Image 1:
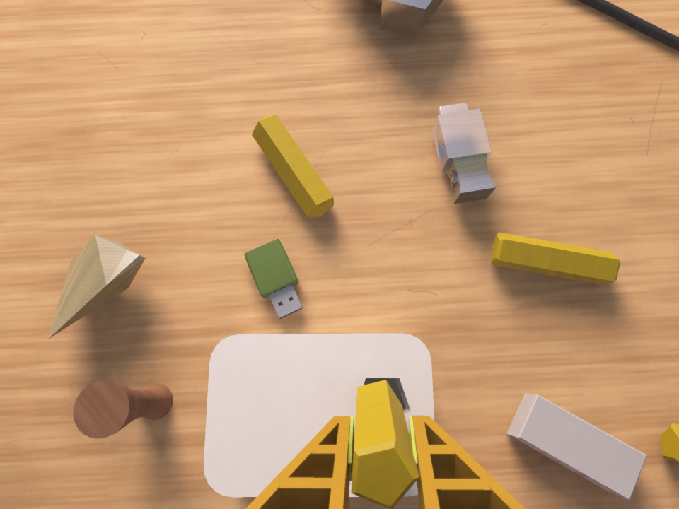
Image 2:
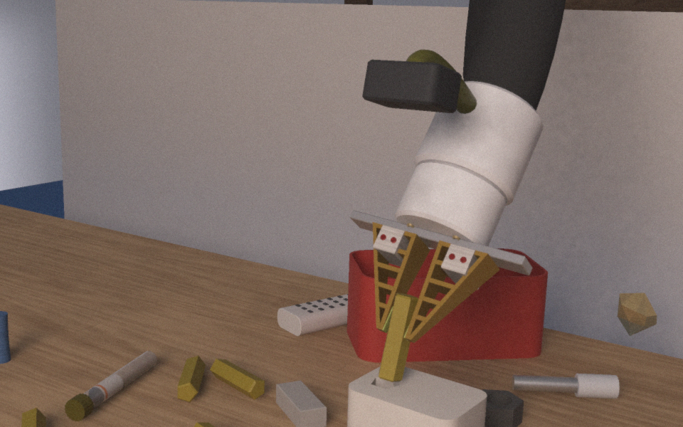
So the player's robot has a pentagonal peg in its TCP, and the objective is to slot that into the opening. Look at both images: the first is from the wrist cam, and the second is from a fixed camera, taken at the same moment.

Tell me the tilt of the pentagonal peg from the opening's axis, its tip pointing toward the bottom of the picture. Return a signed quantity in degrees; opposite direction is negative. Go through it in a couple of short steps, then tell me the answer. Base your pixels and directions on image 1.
Tip at (376, 401)
50 mm back along its center line: (381, 468)
If it were straight, that would be at (389, 413)
The difference has a component of 55.6 px toward the bottom of the picture
At about 4.54 px/mm, that's 55.6 / 4.54 = 12.2 mm
Its back end leans asin(12.2 / 50) = 14° that way, so its tip points toward the top of the picture
Answer: -14

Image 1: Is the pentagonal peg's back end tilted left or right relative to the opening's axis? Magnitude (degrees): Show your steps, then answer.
Tip at (376, 401)
50 mm back along its center line: (381, 468)
If it were straight, that would be at (389, 413)
The difference has a component of 8.6 px left
At about 4.28 px/mm, that's 8.6 / 4.28 = 2.0 mm
Its back end leans asin(2.0 / 50) = 2° that way, so its tip points right
Answer: Left, 2°

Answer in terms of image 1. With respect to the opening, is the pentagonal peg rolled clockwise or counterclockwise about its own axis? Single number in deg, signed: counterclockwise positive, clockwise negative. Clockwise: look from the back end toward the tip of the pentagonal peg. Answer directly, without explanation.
+14

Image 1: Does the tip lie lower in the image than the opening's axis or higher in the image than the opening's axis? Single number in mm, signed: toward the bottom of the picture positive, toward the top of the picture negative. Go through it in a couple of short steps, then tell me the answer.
Tip at (376, 401), opening at (383, 401)
Gap along the axis ≈ 3.2 mm
Pushed straight in, it lands at (376, 401)
Its miss has a component of 0.3 px toward the top of the picture
Scale that way ≈ 3.06 px/mm
Offset = 0.3 / 3.06 = 0.1 mm
Answer: -0.1

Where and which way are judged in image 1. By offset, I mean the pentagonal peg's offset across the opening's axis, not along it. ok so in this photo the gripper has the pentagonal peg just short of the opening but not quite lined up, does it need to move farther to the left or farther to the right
farther to the right

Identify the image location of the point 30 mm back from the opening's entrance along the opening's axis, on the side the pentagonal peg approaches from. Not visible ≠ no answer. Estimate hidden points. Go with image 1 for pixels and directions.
(391, 407)

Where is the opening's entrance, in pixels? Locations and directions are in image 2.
(385, 382)

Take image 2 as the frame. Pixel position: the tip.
(388, 378)

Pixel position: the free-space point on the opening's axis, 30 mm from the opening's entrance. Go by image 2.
(387, 338)

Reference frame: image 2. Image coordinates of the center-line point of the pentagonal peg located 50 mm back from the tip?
(405, 302)

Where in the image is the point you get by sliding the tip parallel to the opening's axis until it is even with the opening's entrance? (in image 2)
(388, 383)

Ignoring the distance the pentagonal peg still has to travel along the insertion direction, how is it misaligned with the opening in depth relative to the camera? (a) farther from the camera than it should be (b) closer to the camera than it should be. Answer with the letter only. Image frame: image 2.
b
